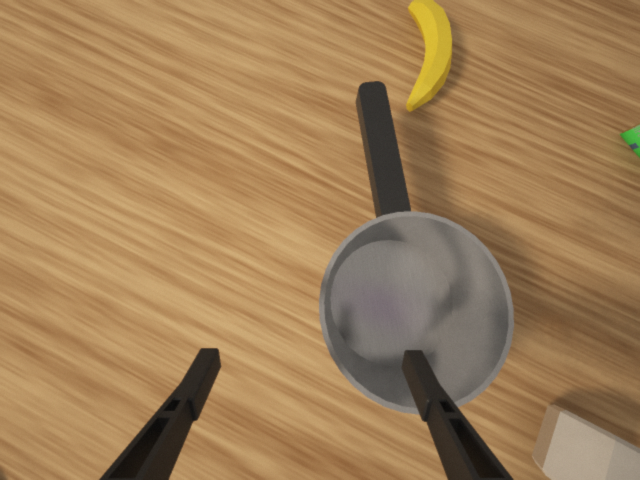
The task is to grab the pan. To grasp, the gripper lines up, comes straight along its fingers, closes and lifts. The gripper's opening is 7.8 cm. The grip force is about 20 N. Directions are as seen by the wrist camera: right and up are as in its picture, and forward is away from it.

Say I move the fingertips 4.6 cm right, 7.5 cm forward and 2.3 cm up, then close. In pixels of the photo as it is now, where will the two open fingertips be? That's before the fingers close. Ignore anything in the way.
[325, 277] and [430, 278]

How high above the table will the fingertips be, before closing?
3.8 cm

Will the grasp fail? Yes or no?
Yes

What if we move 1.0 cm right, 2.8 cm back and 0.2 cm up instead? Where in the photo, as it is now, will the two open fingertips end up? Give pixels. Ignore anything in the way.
[217, 393] and [465, 395]

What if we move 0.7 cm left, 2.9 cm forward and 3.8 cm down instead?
[230, 402] and [372, 402]
